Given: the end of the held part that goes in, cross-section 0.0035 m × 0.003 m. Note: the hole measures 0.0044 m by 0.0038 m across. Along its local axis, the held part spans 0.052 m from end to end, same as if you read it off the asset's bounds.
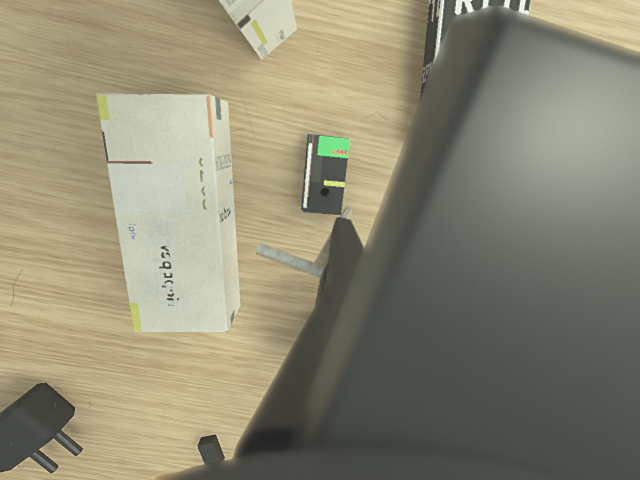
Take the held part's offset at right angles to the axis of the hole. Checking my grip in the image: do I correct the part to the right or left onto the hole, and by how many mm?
Left, 8.6 mm
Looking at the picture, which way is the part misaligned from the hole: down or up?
Down
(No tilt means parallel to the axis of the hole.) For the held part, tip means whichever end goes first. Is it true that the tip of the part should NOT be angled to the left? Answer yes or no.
no
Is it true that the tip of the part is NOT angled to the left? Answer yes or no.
yes
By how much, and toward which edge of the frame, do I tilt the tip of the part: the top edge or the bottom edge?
8° toward the bottom edge
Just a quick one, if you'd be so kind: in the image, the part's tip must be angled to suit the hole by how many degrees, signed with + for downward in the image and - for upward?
+8°
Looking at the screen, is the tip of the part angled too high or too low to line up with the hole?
Too high
